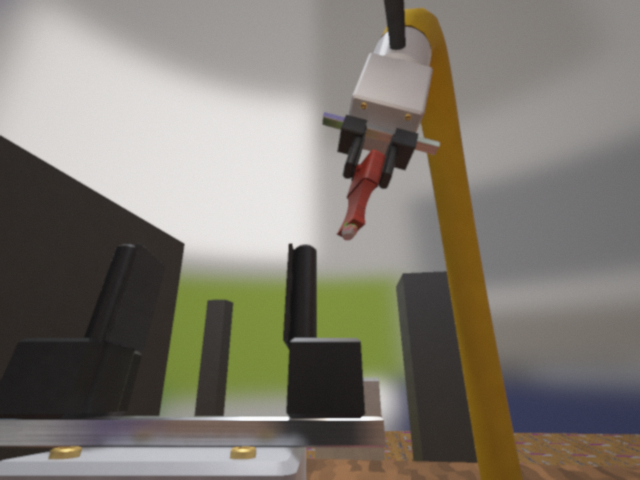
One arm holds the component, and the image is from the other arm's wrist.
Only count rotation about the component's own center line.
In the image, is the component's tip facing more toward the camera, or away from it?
toward

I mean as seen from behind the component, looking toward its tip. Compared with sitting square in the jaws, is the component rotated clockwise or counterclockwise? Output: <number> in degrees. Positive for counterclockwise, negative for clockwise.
18

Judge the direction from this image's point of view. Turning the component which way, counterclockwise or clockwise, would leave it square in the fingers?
counterclockwise

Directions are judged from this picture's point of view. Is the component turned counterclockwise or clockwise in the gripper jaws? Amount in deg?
clockwise, 18°

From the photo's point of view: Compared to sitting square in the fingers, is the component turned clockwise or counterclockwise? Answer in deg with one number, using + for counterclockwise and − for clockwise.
-18
